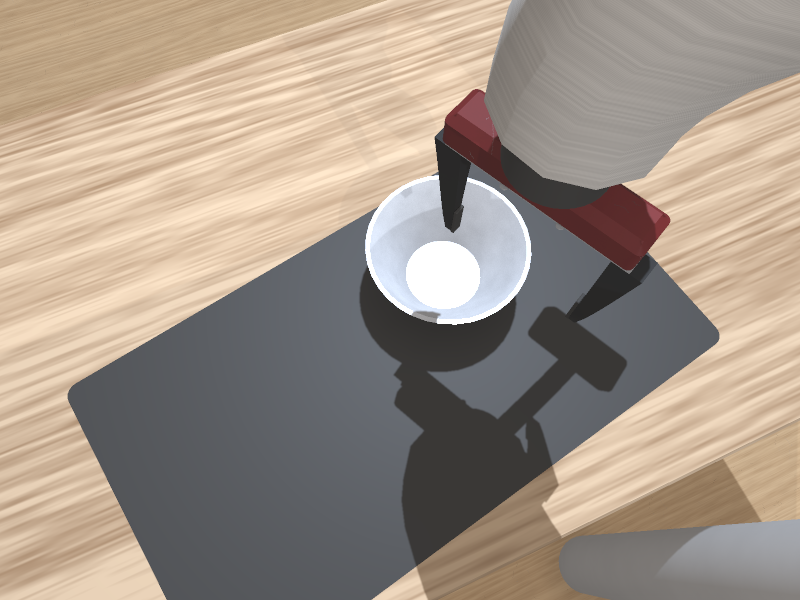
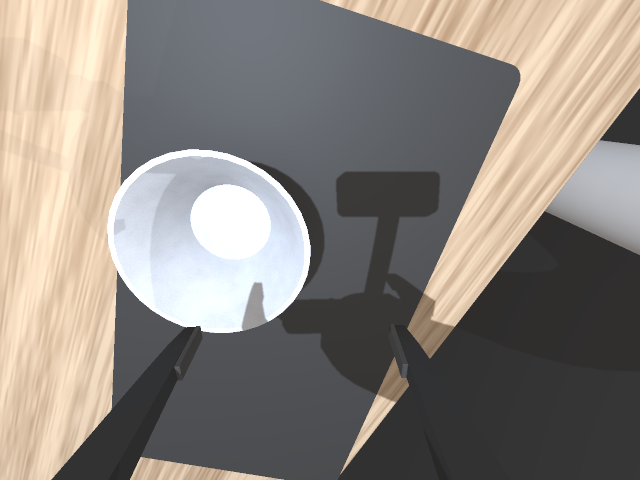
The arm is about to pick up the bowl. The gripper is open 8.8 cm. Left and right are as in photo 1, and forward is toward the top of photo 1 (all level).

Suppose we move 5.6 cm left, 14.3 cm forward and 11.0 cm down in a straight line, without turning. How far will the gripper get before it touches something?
About 14.5 cm
